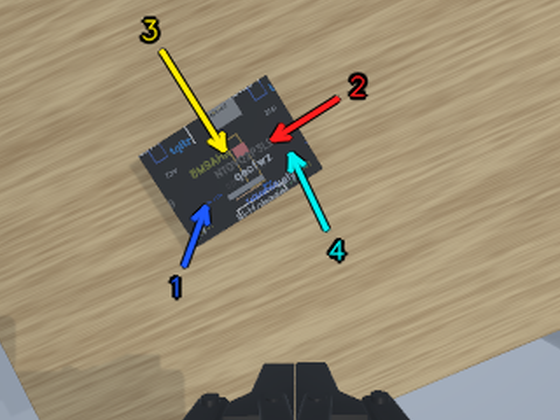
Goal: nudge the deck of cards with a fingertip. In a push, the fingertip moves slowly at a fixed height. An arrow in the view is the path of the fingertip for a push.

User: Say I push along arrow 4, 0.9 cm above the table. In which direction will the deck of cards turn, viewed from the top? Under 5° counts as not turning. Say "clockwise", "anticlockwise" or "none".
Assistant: anticlockwise
